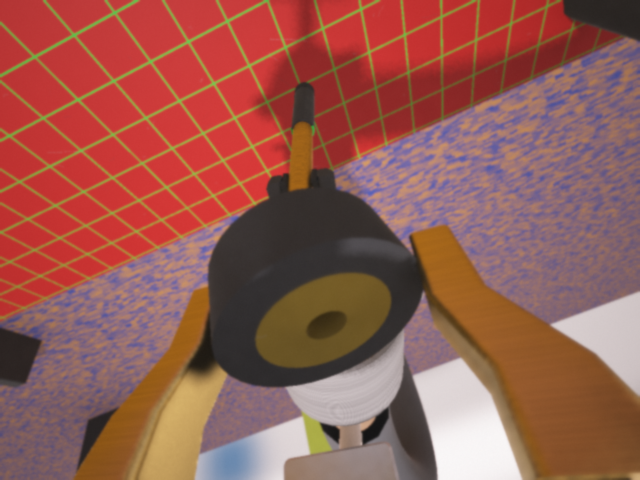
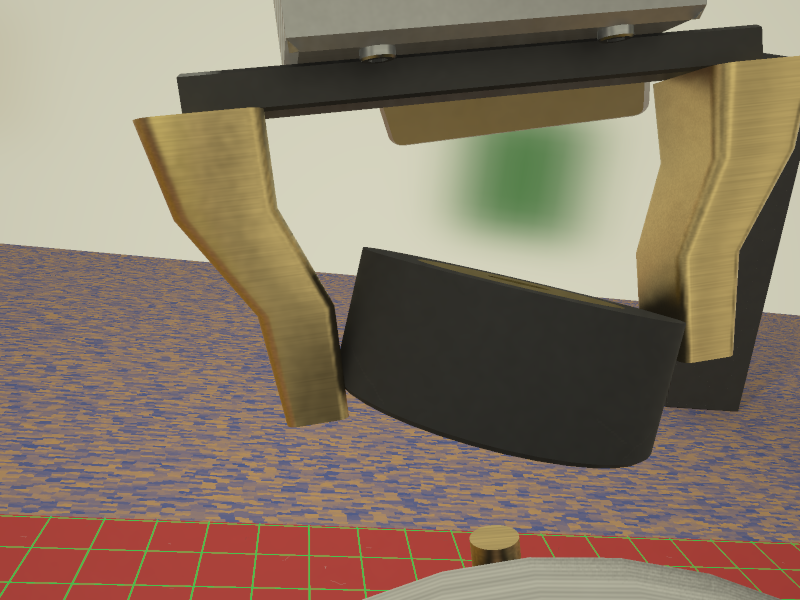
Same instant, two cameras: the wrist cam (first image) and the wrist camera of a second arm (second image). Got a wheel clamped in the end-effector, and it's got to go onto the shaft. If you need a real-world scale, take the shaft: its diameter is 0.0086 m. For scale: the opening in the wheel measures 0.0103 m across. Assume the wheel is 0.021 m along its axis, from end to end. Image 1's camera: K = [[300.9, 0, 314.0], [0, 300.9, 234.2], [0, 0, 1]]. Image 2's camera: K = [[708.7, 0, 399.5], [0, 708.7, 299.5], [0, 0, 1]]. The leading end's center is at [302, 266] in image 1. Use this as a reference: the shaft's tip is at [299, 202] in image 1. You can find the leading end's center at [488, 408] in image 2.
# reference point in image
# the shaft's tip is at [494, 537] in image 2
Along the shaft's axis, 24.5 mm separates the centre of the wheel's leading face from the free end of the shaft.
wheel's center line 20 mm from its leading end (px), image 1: [325, 321]
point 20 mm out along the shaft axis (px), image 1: [297, 247]
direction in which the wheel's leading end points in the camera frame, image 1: [-0.31, -0.59, 0.75]
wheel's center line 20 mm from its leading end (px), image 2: [517, 289]
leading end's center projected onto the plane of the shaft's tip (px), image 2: [501, 546]
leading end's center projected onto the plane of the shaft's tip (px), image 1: [303, 209]

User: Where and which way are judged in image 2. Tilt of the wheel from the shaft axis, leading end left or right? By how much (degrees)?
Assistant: left, 19°

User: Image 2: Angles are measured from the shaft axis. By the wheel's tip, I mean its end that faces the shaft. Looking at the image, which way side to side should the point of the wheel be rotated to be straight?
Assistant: Right

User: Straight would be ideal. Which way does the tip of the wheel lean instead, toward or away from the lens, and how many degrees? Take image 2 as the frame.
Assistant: Toward the lens, 6°

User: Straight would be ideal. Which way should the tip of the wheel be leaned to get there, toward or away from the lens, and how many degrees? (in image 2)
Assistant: Away from the lens, 6°

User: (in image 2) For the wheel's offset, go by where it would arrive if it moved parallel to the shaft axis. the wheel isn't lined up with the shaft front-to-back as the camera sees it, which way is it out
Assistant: forward, toward the camera

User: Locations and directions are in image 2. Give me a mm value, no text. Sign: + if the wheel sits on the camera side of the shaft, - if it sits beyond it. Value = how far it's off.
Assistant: 3

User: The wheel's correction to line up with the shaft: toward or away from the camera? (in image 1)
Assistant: Toward

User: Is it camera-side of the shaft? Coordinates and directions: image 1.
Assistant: No.
